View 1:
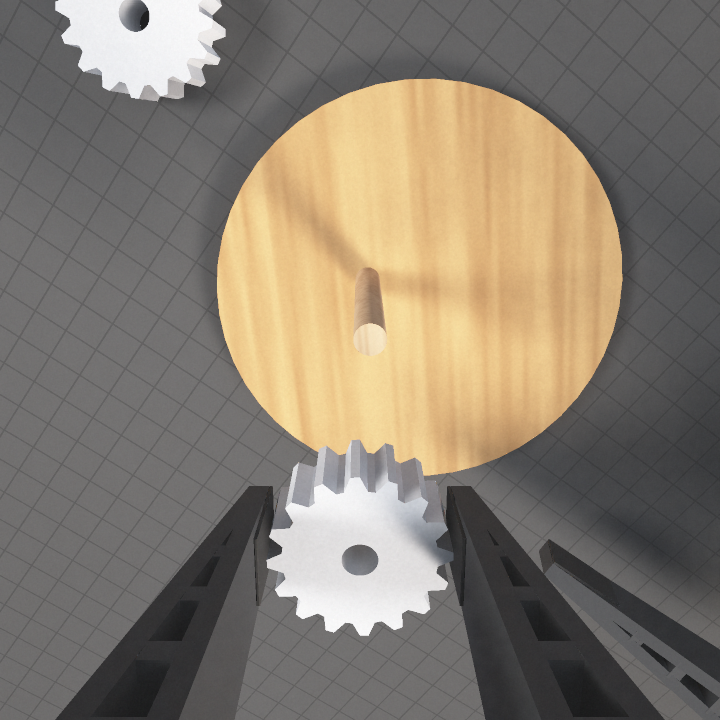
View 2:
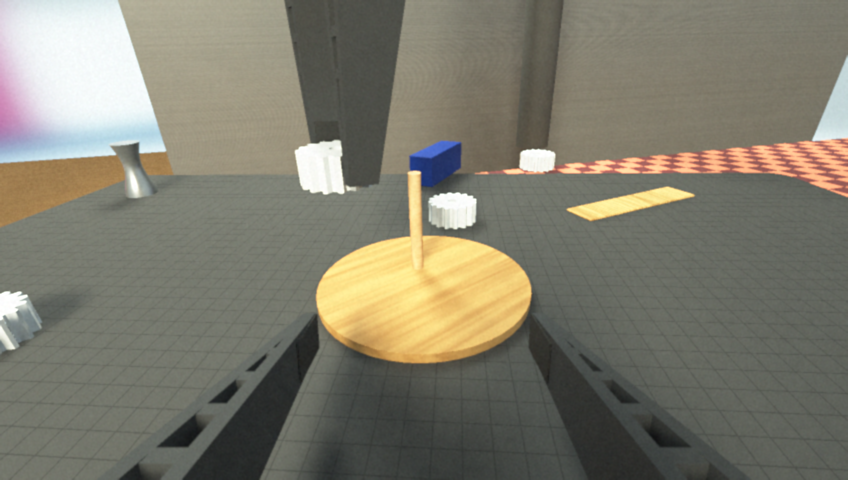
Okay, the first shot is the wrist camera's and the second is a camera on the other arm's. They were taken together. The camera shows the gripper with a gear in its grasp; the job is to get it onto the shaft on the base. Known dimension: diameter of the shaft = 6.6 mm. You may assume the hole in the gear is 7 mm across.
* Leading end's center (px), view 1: [360, 515]
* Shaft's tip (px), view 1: [370, 339]
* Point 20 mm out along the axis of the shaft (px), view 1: [371, 376]
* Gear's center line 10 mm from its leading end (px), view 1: [359, 543]
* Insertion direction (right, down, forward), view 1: [0.00, -0.33, 0.94]
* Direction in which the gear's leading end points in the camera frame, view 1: [0.00, -0.33, 0.94]
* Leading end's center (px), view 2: [340, 181]
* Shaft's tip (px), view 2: [414, 172]
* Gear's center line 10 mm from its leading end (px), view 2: [338, 159]
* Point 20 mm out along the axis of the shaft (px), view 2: [412, 132]
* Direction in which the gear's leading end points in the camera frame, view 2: [0.03, 0.90, 0.44]
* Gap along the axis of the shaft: 2 mm
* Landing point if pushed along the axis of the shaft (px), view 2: [341, 186]
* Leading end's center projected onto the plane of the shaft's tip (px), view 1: [360, 509]
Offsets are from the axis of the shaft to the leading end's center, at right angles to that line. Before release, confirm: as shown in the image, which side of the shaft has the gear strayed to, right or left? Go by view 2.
Left
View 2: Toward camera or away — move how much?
14 mm away from the camera.
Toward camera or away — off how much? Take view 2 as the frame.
14 mm toward the camera.
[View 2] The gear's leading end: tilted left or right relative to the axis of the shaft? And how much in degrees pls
0 deg
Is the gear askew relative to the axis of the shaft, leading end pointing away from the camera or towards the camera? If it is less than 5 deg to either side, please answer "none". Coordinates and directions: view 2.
none
